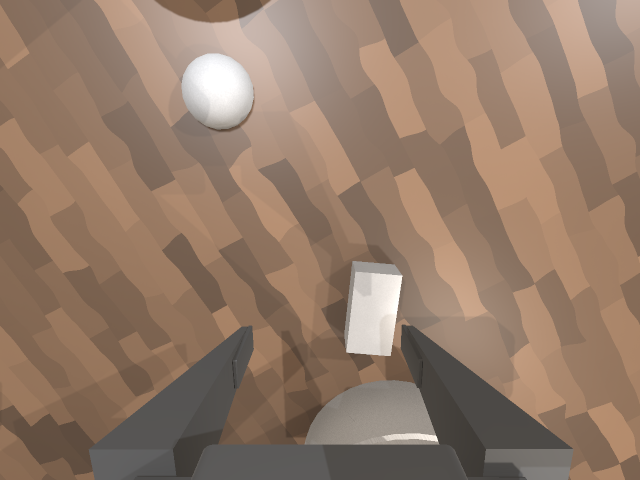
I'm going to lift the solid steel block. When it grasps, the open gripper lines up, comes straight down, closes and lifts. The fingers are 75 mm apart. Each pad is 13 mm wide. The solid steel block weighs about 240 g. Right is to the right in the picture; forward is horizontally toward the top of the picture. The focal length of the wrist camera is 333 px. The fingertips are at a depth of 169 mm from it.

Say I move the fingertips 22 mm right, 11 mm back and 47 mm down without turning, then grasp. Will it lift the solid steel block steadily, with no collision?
Yes.

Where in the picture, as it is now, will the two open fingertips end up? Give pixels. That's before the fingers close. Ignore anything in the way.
(303, 316) and (418, 316)
